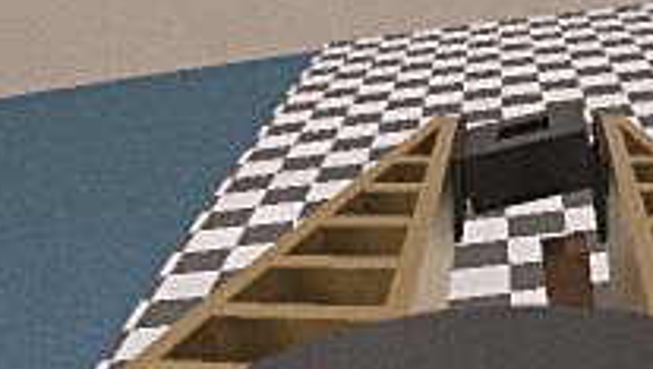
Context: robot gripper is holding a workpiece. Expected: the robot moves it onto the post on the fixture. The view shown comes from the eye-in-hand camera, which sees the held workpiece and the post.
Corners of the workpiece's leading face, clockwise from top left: (481, 178), (594, 152), (600, 186), (473, 216)

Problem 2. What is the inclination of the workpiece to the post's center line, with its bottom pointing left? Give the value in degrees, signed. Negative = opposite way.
-7

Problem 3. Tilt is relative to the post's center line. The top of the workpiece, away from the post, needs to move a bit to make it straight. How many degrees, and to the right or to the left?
7° to the right
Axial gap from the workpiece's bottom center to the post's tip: 10.2 mm
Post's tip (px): (563, 244)

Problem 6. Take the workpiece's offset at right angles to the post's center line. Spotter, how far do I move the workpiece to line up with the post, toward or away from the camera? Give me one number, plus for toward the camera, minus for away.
+4.3 mm

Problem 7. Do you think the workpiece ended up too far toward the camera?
No
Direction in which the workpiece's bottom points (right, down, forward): [0.24, 0.94, 0.24]
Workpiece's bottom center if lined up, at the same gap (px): (557, 189)

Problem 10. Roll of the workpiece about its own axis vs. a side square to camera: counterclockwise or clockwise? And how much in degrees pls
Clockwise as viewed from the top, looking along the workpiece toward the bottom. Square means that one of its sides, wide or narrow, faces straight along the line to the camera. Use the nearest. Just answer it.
5° clockwise
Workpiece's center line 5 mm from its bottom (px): (530, 155)
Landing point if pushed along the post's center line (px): (543, 236)
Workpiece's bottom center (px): (537, 182)

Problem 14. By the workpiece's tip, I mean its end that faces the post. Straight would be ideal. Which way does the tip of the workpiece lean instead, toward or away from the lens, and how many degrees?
Toward the lens, 4°
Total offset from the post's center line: 5.4 mm
